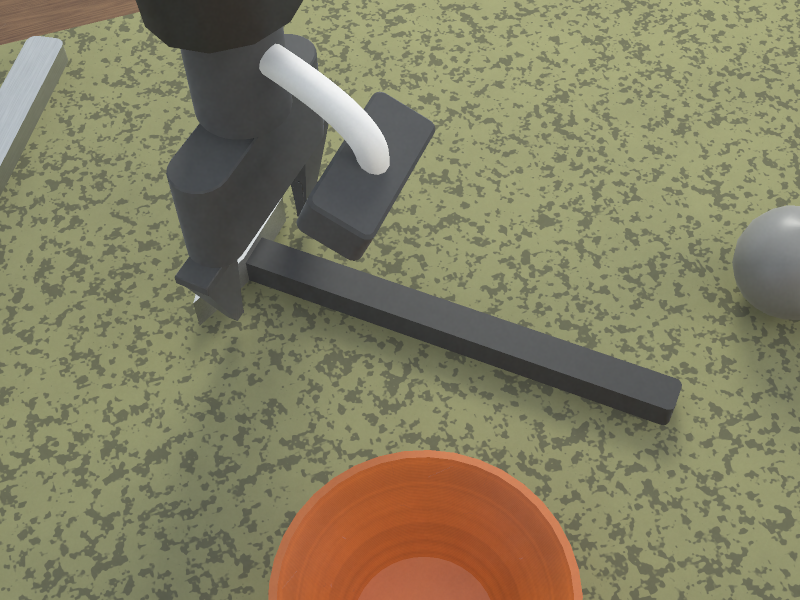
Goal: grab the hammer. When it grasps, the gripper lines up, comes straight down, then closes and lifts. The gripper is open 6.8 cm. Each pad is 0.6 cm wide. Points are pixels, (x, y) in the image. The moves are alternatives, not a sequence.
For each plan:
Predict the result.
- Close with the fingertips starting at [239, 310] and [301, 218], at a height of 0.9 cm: It's held firmly, and lifts cleanly.
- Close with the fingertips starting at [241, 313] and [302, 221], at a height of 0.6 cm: It's held firmly, and lifts cleanly.
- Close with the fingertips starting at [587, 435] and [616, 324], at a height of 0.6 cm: It swings in the fingers, since they grip too far from its center of mass.
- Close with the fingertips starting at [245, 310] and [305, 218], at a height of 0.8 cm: It's held firmly, and lifts cleanly.
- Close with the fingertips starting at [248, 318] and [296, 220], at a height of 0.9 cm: It's held firmly, and lifts cleanly.
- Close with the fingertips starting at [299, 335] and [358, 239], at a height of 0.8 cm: It's held firmly, and lifts cleanly.
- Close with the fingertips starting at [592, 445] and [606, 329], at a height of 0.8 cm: It swings in the fingers, since they grip too far from its center of mass.
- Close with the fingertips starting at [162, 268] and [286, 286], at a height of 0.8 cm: A finger hits the hammer on the way in.
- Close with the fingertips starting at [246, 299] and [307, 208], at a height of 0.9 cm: It's held firmly, and lifts cleanly.
